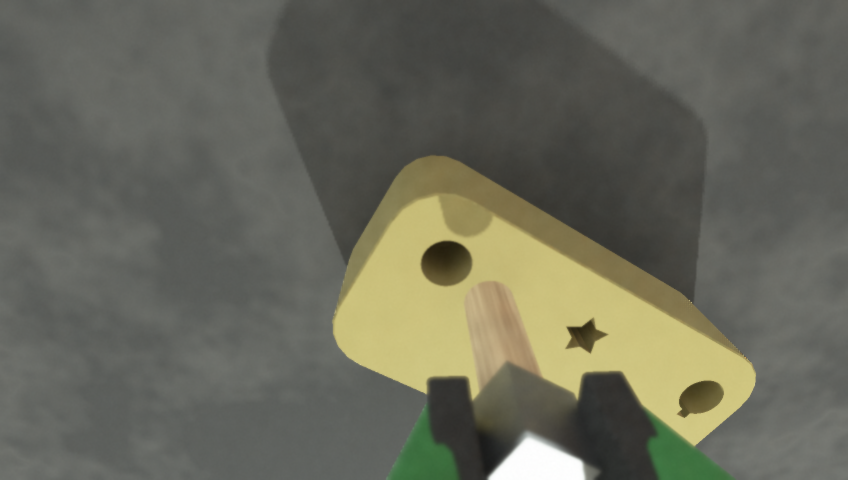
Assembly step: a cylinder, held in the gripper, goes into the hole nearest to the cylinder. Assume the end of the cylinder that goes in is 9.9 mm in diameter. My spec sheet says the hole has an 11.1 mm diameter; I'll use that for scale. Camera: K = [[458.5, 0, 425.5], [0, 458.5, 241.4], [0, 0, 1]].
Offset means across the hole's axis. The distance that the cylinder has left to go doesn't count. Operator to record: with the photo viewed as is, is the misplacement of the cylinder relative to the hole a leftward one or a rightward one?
Rightward
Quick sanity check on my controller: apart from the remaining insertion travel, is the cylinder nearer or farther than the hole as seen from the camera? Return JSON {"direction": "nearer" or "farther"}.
{"direction": "farther"}
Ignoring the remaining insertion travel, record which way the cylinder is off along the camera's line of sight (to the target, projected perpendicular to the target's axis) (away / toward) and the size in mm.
Away, 6.0 mm
